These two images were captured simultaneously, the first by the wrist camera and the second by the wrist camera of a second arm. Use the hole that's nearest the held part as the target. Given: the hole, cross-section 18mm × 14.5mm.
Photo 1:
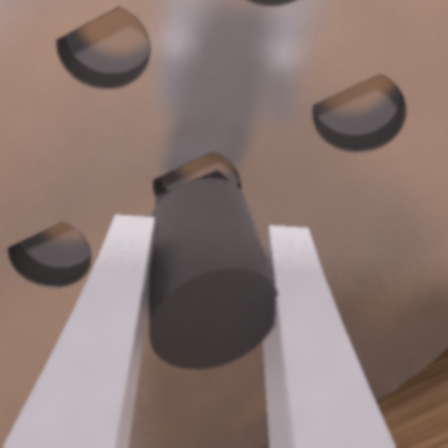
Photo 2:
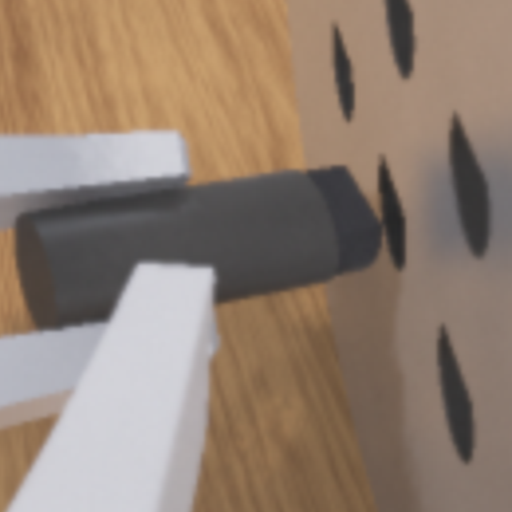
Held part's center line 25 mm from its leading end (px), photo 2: [207, 243]

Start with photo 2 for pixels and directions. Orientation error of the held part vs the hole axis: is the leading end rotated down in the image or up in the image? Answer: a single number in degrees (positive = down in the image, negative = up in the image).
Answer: -2

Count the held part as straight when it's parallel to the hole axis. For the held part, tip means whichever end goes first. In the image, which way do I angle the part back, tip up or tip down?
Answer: Tip down
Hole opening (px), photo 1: [196, 186]
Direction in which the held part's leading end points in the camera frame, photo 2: [0.86, -0.06, 0.50]
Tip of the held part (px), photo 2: [357, 216]

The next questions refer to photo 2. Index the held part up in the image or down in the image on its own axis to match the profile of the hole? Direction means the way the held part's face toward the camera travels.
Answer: Up

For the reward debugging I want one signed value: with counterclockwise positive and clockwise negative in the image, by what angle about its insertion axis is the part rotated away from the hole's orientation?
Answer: -7°
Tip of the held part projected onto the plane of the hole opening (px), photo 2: [392, 211]
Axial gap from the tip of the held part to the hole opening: 0.0054 m
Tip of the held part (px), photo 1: [195, 202]
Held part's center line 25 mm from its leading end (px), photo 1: [203, 249]
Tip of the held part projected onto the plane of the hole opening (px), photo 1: [197, 186]

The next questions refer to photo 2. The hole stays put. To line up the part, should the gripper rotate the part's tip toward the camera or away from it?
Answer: Rotate the tip 18° toward the camera.

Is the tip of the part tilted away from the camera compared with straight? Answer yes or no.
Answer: yes
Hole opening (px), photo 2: [391, 210]
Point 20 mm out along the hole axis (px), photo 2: [263, 228]
